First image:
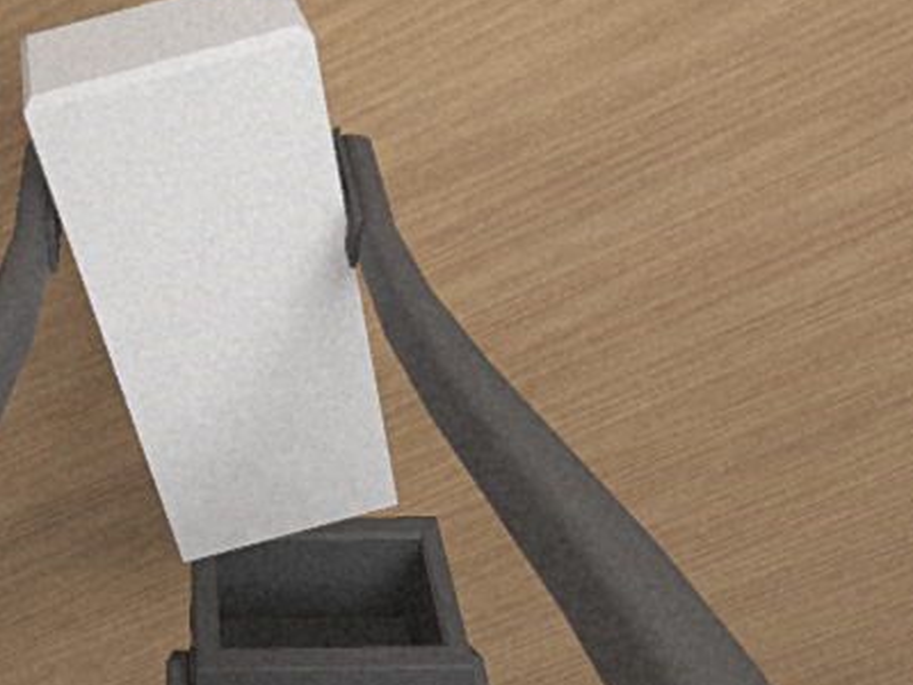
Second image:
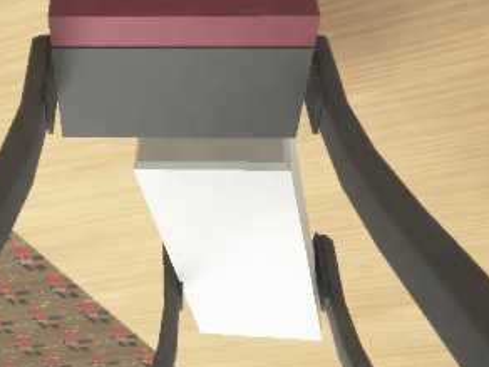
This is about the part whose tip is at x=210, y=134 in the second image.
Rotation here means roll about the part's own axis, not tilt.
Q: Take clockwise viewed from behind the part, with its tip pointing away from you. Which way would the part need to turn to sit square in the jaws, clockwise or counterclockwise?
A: Clockwise
